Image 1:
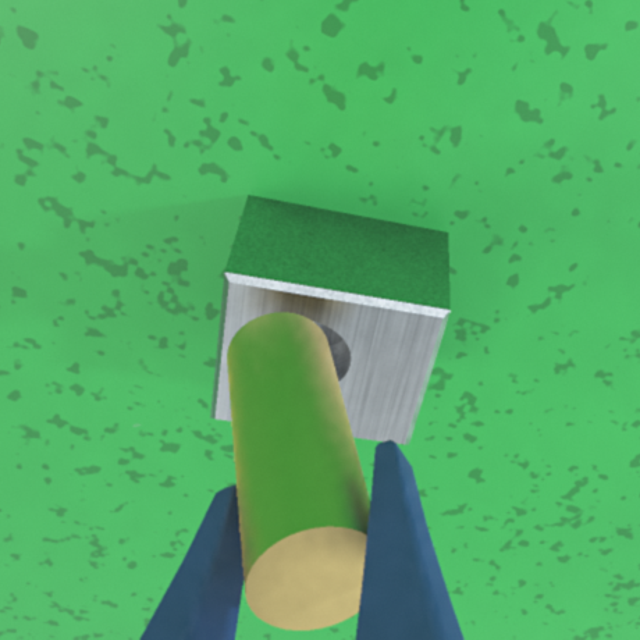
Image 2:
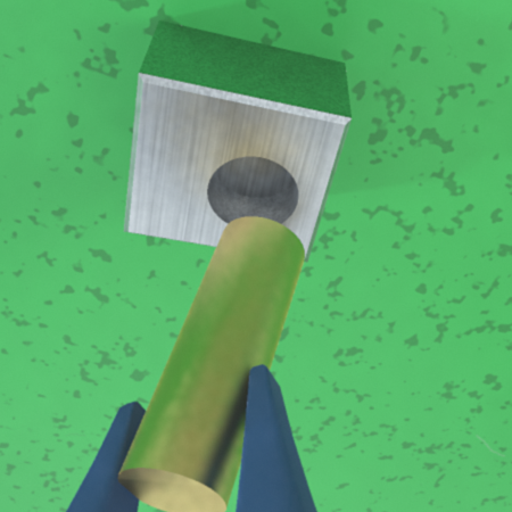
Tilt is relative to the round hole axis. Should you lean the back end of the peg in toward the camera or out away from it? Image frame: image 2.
toward
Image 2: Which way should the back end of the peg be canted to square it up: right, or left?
It should be canted right.
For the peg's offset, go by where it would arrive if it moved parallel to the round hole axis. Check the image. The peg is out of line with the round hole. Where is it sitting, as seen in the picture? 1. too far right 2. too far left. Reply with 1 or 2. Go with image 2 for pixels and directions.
1
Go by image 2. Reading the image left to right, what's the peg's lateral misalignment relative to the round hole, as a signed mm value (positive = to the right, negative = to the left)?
+2.7 mm
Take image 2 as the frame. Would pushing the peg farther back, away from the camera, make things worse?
Yes
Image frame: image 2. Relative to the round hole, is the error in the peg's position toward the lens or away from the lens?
Away from the lens
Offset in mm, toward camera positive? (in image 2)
-7.0 mm
